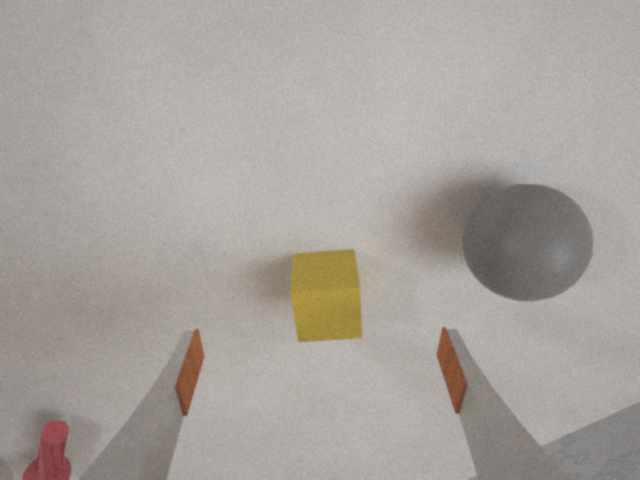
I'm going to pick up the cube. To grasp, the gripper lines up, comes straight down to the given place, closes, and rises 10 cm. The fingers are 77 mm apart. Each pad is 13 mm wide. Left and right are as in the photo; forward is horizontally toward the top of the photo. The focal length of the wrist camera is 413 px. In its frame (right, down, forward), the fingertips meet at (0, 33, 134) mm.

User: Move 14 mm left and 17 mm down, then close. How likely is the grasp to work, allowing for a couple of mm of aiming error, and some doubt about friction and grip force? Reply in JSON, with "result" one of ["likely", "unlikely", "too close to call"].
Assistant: {"result": "too close to call"}
